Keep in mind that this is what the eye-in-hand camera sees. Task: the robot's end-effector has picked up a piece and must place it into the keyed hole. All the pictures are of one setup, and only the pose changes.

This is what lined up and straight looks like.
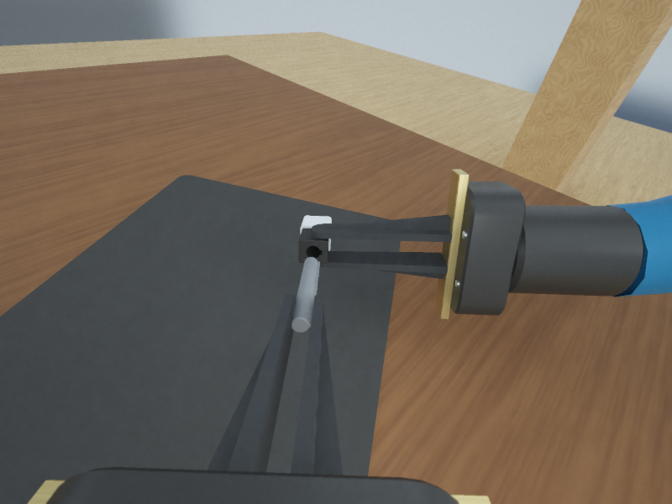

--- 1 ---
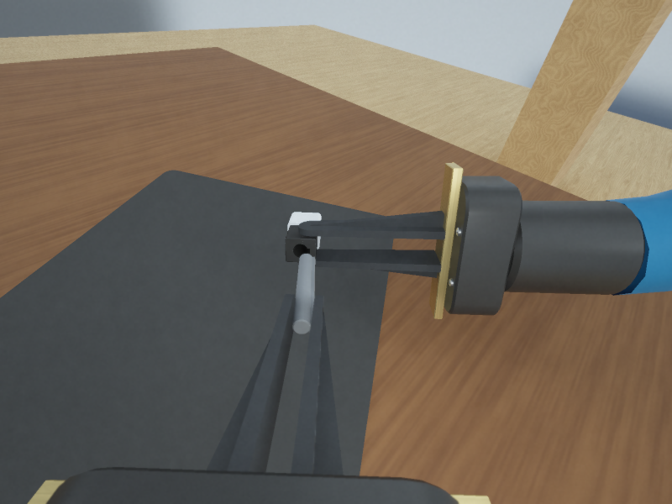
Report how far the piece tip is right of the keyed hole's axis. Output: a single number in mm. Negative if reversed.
4.6
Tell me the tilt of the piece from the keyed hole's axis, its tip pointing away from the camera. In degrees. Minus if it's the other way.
-2
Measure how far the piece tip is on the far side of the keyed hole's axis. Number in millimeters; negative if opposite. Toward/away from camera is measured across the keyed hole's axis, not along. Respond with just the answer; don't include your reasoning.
1.5
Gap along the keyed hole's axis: 7.2 mm
